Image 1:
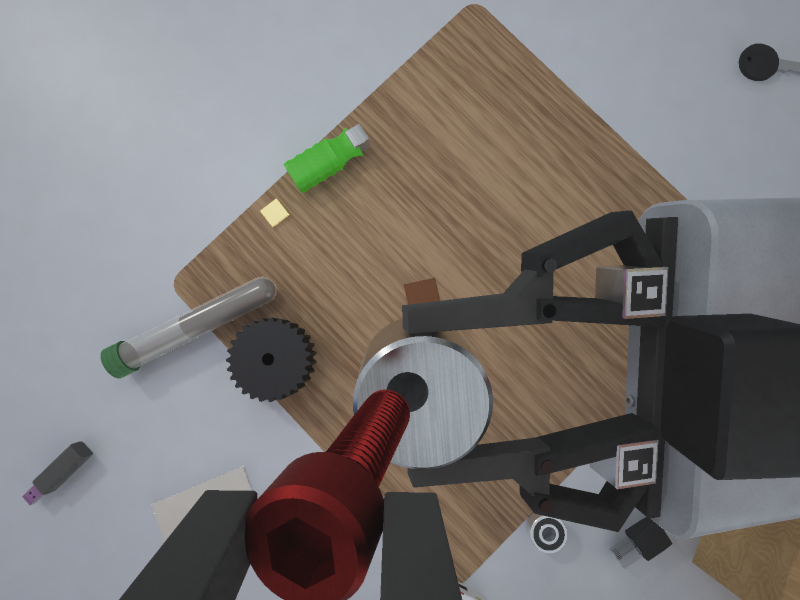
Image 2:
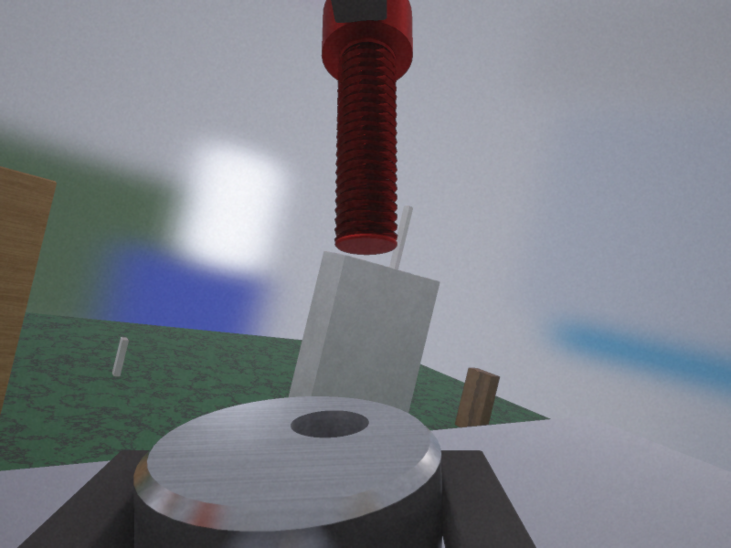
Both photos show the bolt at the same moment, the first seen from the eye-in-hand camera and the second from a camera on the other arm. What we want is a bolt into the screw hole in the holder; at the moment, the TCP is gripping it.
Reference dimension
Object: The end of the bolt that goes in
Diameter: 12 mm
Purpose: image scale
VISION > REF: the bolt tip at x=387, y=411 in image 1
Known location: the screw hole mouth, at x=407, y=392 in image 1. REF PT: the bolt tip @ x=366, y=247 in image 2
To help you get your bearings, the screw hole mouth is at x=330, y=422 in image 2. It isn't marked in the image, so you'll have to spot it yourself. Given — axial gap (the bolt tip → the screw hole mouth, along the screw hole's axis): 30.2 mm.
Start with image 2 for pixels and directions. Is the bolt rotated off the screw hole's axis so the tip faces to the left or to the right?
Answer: Left
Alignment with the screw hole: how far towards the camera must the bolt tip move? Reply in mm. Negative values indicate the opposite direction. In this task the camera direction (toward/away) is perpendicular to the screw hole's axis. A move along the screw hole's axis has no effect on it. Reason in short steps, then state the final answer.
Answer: Image 2: tip at x=366, y=247, screw hole at x=330, y=422
Image 1: tip at x=387, y=411, screw hole at x=407, y=392
Let g be the gap along the axis, d the offset away from image 2's camera, and s the offset to the right in image 2
s ≈ 6.7 mm
In image 2 it looks 30.1 mm out along the axis: 0.94 g + 0.33 d - 0.02 s = 30.1
In image 1 it looks -5.2 mm across the axis (right is positive): -1.0 d - 0.02 s = -5.2
Solving: g = 30.4 mm, d = 5.1 mm
Answer: 5.1
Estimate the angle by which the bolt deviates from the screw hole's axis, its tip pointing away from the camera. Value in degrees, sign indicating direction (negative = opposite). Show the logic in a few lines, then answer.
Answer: If it were straight, the bolt would be seen about 95° from end-on
It's seen about 107° from end-on
Its back end leans 107 - 95 = 12° further from the camera, so its tip points nearer to the camera
Answer: -12
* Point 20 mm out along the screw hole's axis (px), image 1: x=408, y=418
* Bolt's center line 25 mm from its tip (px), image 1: x=357, y=460
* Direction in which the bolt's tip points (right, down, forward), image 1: [0.21, -0.15, 0.97]
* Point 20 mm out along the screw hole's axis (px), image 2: x=328, y=305
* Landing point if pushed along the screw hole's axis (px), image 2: x=368, y=412
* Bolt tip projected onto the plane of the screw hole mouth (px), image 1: x=389, y=373
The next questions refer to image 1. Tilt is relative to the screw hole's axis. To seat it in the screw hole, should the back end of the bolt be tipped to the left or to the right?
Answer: right
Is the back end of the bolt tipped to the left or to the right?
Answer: left
